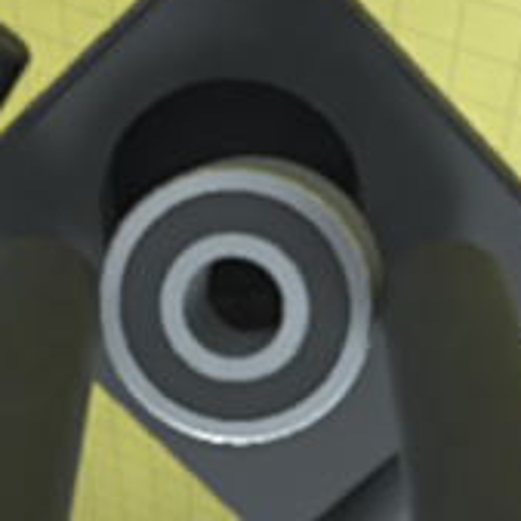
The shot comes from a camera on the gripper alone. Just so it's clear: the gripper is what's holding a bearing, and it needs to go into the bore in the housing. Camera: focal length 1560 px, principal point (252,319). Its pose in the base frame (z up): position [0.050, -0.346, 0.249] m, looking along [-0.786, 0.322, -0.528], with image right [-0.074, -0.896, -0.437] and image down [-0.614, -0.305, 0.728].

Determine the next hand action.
Swing the bearing's tail end 9° right and 9° away from the camera, pivoting on its leading end. Move the bearing 3 mm left and 7 mm towards the camera. Then guide it straight in.
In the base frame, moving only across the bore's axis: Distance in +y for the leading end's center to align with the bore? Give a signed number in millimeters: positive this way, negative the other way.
3
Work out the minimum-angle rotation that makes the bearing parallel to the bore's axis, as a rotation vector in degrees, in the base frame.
[7, -6, -8]
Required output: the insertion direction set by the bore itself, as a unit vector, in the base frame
[-0.54, 0.40, -0.74]
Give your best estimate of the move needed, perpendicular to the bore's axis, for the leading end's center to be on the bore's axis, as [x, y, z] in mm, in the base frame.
[6.1, 3.3, -2.7]
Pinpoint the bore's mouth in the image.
(231,209)
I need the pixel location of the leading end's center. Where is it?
(254,286)
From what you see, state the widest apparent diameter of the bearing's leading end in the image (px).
258 px
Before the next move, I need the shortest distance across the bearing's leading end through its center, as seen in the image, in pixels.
249 px
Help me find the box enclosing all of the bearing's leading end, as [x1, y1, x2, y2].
[129, 158, 382, 411]
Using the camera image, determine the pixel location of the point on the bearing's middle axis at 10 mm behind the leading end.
(236,304)
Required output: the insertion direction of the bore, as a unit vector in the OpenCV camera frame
[0.01, -0.33, 0.94]
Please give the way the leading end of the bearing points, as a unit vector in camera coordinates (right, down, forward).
[0.16, -0.18, 0.97]
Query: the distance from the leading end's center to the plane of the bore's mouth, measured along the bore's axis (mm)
3 mm
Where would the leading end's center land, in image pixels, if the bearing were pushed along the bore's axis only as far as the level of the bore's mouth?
(254,277)
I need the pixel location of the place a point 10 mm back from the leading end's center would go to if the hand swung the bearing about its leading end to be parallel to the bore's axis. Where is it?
(253,320)
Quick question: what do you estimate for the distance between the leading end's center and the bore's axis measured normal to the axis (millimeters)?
7 mm
